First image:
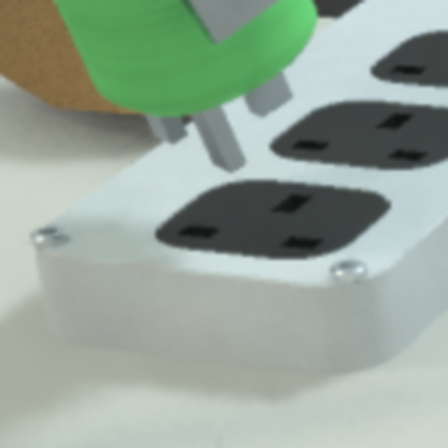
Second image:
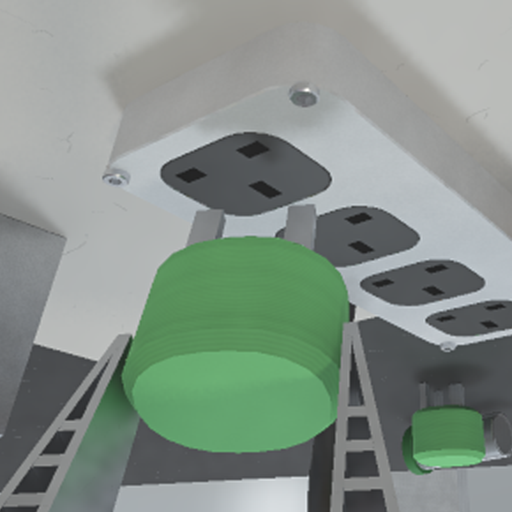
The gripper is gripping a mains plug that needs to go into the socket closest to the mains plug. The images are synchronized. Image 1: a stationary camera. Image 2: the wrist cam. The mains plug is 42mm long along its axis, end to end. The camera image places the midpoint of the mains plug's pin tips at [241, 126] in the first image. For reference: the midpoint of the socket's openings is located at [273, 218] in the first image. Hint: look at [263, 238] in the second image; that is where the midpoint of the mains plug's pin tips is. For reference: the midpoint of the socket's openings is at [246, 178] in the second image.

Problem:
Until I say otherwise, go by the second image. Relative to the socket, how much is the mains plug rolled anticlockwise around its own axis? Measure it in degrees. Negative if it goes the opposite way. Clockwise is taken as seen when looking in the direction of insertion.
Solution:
-31

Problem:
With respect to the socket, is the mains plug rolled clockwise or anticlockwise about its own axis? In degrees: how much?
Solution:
Clockwise, 31°

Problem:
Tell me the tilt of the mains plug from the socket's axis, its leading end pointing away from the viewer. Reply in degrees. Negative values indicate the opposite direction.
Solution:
16

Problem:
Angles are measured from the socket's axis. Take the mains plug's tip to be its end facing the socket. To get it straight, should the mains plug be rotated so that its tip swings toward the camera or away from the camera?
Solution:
Toward the camera

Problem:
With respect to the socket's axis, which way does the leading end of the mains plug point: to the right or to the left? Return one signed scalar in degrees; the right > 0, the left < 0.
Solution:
3

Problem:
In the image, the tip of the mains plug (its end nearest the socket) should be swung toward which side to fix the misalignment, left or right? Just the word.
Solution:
left

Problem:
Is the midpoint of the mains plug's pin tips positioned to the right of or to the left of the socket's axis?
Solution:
Right

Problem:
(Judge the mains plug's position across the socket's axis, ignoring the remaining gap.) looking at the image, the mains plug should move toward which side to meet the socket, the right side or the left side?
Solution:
the left side

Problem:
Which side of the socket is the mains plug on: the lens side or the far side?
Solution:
the lens side

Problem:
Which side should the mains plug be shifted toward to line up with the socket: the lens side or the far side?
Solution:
the far side

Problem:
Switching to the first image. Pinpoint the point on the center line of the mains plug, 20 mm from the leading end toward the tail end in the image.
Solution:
[203, 40]

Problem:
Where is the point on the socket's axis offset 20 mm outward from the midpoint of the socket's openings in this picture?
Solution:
[262, 124]

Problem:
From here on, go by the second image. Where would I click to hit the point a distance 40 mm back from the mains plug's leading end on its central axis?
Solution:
[235, 395]

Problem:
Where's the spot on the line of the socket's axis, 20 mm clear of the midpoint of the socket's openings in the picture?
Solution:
[236, 248]

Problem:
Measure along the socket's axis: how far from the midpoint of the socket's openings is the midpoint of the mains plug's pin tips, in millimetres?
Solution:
17.9 mm

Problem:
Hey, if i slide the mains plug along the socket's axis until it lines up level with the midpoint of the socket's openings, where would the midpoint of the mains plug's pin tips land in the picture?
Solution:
[270, 175]

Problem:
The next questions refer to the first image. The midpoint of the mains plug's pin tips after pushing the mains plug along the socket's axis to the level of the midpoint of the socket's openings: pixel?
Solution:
[252, 210]
